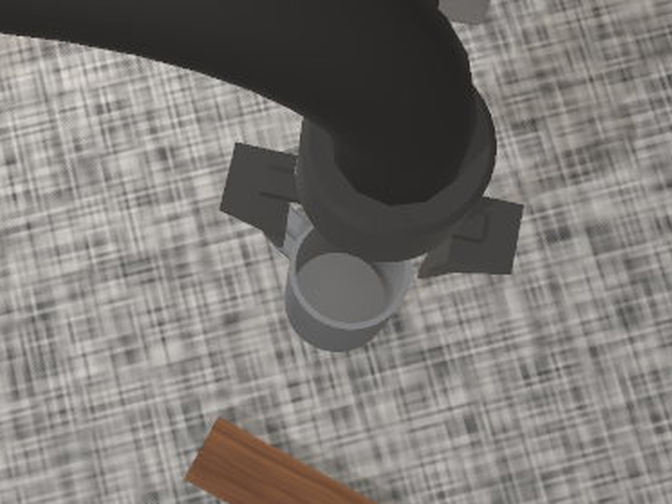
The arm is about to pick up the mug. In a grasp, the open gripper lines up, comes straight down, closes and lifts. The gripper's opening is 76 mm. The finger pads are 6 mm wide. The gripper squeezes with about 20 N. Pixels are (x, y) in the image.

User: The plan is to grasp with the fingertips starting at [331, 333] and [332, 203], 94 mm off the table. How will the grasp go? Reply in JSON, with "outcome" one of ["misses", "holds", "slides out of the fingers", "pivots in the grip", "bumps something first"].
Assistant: {"outcome": "holds"}
